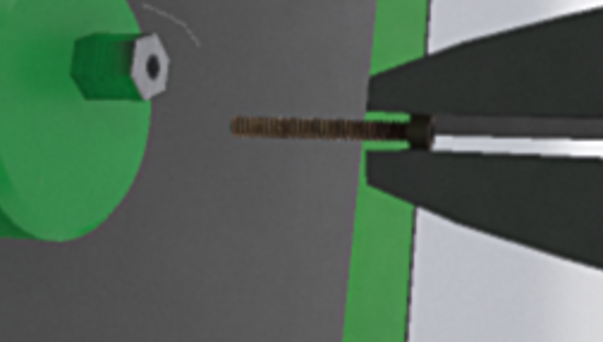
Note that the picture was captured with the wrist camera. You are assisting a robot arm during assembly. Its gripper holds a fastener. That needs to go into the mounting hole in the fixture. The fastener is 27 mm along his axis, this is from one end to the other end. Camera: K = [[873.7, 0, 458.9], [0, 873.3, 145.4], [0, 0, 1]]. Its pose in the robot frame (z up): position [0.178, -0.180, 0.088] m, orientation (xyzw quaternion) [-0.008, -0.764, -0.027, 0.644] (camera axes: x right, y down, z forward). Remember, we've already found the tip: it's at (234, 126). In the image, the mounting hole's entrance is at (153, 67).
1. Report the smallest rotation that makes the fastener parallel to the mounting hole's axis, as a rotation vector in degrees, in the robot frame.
[0, 0, 0]

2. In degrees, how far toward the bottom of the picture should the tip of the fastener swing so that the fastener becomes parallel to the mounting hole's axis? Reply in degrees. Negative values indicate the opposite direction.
0

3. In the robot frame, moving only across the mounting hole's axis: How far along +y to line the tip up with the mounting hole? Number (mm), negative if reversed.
-8

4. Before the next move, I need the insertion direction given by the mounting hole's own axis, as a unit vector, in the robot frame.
[0.00, 0.00, -1.00]
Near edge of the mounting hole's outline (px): (146, 66)
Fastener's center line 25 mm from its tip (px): (420, 132)
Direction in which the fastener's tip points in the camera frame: [-0.99, -0.03, 0.17]
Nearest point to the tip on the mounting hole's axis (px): (235, 68)
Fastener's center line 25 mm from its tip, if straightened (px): (420, 132)
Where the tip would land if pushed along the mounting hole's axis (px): (152, 124)
